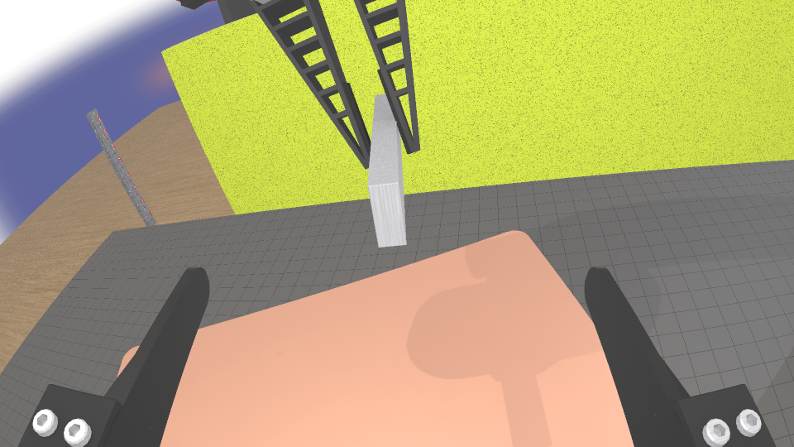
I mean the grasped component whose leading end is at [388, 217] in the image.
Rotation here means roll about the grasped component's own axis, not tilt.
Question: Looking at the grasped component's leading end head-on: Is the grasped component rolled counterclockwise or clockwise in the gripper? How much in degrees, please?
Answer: 15 degrees clockwise
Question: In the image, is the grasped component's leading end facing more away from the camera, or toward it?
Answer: Toward
